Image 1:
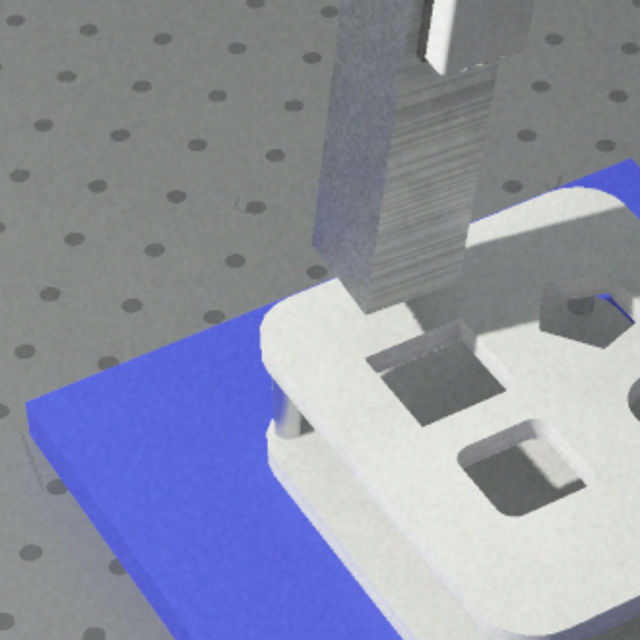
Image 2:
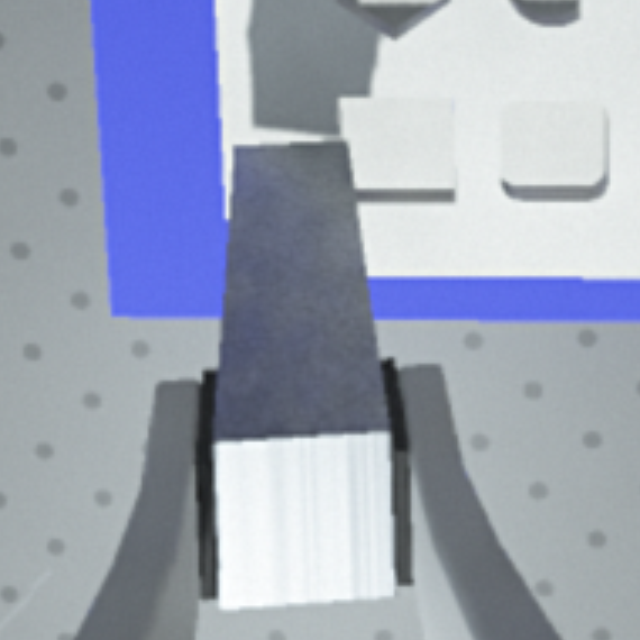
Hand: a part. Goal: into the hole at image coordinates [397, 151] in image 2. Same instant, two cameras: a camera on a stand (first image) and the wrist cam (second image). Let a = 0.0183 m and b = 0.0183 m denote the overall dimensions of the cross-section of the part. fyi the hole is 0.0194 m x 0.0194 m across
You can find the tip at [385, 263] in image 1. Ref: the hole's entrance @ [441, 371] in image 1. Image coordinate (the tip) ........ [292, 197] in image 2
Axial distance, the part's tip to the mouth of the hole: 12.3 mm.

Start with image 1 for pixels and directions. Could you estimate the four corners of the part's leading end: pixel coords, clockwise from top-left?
[311, 244], [404, 212], [458, 283], [365, 316]
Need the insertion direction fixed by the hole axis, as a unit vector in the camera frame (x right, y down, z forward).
[0.00, 0.69, 0.72]
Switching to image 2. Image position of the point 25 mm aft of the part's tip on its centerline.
[296, 282]
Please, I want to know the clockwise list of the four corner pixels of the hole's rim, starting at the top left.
[338, 97], [454, 96], [456, 204], [342, 204]
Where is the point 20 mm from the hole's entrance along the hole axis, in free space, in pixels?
[395, 218]
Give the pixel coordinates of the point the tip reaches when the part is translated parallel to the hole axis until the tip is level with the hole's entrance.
[299, 157]
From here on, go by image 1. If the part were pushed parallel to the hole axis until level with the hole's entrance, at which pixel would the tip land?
[386, 316]
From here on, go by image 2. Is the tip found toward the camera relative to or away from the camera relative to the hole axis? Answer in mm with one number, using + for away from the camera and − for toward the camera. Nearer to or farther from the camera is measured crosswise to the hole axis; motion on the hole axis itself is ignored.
3.3
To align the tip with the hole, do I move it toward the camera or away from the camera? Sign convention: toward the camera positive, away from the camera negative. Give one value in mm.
3.3
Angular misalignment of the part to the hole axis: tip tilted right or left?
Left
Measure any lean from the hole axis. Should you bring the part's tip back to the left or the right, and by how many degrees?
The right, 6°
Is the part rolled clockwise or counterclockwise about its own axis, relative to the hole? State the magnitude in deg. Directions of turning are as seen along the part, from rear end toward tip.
0°
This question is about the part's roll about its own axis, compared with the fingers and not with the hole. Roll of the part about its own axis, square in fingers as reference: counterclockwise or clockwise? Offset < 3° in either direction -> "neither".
neither
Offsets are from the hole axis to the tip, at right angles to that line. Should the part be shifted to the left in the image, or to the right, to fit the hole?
It should be shifted to the right.
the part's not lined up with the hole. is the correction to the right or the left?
to the right
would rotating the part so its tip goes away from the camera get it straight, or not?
no
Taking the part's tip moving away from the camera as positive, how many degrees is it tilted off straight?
5°
